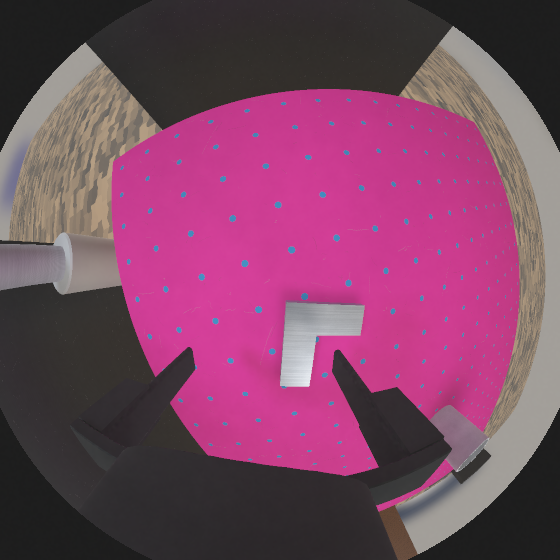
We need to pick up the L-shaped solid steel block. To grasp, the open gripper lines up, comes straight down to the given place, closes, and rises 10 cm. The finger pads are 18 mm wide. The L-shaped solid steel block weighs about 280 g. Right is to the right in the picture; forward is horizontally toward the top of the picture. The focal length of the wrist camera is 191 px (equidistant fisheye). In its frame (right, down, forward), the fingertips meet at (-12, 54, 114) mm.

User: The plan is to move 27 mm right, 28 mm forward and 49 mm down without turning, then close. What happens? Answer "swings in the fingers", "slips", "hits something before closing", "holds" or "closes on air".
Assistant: hits something before closing
